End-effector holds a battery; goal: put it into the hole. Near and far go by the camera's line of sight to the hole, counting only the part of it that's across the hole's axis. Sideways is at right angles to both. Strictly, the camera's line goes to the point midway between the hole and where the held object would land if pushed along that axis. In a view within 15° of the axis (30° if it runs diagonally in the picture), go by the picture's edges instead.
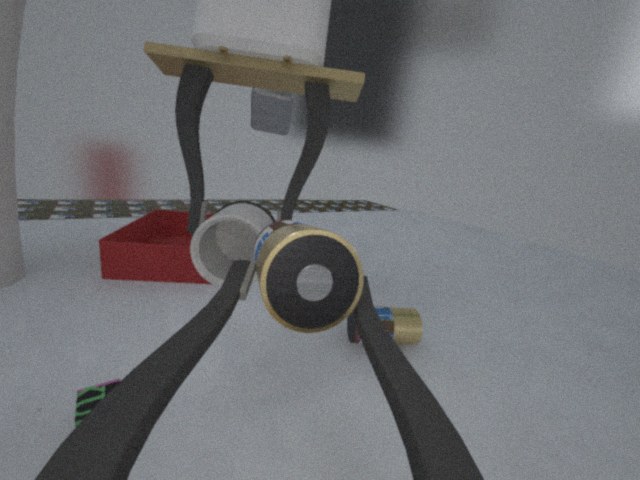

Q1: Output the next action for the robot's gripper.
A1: Swing the battery's tail end 7 deg left and 15 deg away from the camera, pivoting on its leading end. Move the battery 24.9 mm left and 16.2 mm away from the camera. Then guide it straight in.
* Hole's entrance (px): x=230, y=253
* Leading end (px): x=286, y=252
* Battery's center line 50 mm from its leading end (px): x=306, y=274
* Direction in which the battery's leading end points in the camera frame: [-0.24, -0.09, 0.97]
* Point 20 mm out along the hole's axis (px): x=218, y=267
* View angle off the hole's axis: 24 deg
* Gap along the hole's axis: 4.8 mm
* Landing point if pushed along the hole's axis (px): x=287, y=249
